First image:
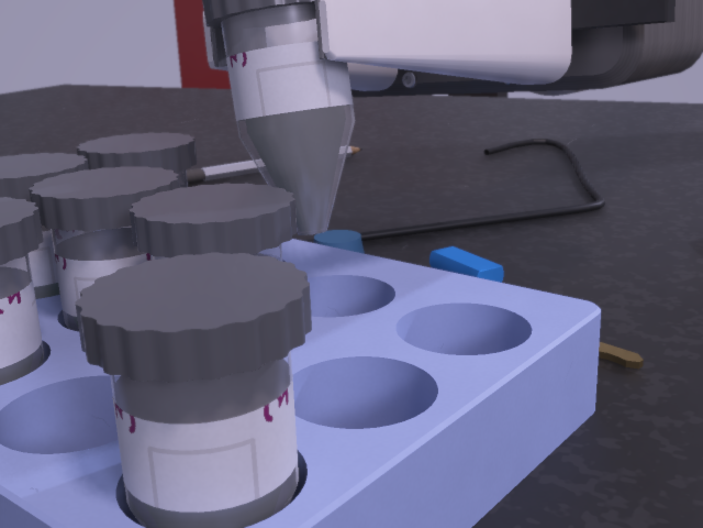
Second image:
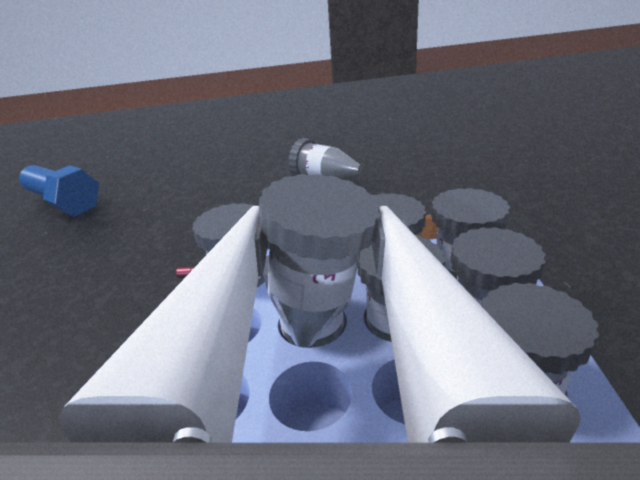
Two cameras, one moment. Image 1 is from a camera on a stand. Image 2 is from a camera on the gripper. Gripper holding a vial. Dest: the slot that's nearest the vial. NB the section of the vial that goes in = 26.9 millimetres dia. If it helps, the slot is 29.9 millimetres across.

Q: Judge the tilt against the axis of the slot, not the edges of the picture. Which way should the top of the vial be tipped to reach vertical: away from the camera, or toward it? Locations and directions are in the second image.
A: away

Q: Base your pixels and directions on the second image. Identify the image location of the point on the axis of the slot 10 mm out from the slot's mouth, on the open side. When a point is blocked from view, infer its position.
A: [307, 374]

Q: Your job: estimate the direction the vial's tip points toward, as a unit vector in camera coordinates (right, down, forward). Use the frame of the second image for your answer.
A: [-0.10, 0.81, 0.58]

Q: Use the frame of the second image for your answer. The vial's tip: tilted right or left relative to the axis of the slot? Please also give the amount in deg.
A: Left, 10 degrees

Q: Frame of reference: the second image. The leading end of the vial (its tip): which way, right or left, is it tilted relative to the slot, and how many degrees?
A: Left, 10°

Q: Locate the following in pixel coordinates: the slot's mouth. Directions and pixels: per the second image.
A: [310, 393]

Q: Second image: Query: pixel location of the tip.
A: [303, 340]

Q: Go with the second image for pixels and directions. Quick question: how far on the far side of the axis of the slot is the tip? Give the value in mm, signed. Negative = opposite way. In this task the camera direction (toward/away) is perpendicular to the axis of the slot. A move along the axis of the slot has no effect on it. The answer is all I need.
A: +8.3

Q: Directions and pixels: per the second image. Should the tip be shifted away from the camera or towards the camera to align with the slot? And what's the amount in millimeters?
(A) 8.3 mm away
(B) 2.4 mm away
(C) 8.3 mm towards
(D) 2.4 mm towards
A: C

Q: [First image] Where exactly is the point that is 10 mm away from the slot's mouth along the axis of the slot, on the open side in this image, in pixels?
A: [333, 256]

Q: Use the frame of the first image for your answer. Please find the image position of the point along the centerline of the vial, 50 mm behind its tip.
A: [280, 14]

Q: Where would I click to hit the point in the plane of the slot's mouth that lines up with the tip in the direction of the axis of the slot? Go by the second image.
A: [308, 375]

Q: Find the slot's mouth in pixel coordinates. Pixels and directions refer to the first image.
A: [335, 294]

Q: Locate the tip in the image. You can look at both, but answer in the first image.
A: [312, 232]

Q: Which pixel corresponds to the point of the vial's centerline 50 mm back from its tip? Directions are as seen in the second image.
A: [318, 223]

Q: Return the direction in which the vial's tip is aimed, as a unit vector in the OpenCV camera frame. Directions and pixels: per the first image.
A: [0.14, 0.98, 0.15]

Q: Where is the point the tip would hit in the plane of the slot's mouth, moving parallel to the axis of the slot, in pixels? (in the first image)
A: [316, 305]

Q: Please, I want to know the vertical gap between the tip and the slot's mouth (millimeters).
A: 18.2 mm
